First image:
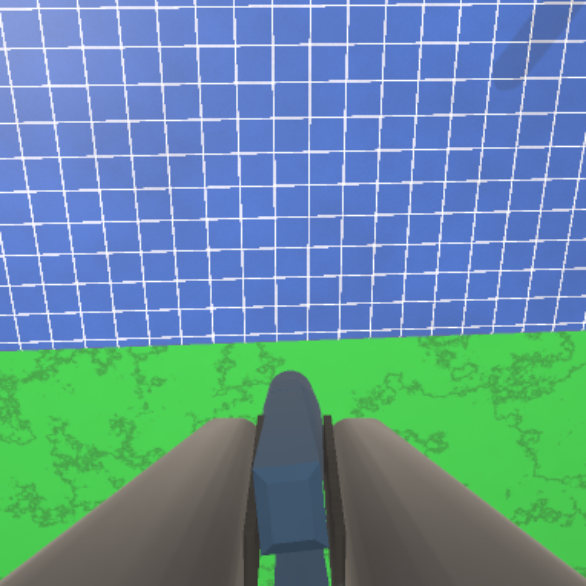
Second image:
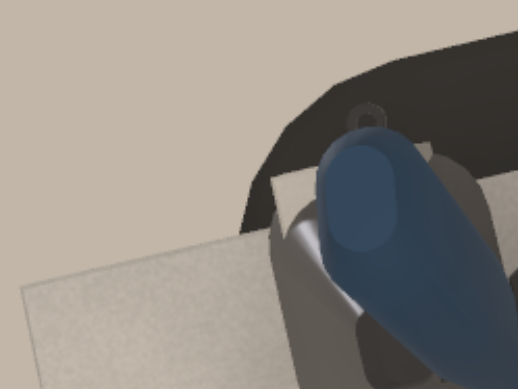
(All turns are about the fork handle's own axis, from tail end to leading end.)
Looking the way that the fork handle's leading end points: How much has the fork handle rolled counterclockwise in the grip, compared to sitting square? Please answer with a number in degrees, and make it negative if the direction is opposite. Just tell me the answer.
6
